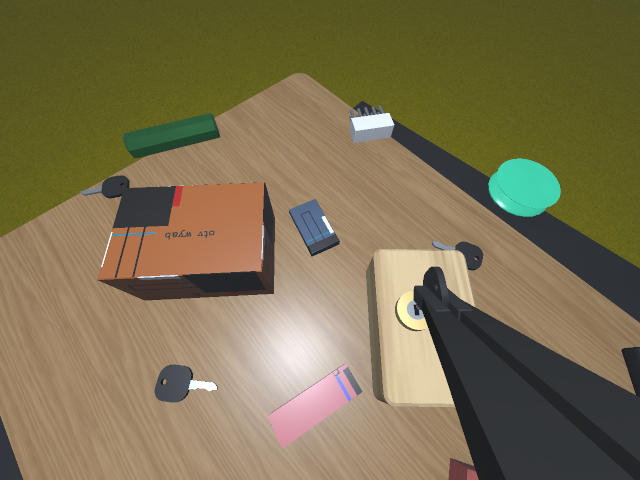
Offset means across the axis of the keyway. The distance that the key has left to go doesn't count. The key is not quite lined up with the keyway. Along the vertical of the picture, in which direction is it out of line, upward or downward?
Upward
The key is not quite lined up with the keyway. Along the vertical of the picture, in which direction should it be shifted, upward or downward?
Downward
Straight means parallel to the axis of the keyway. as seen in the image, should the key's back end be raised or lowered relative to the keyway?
it should be lowered.
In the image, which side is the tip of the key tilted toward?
Right
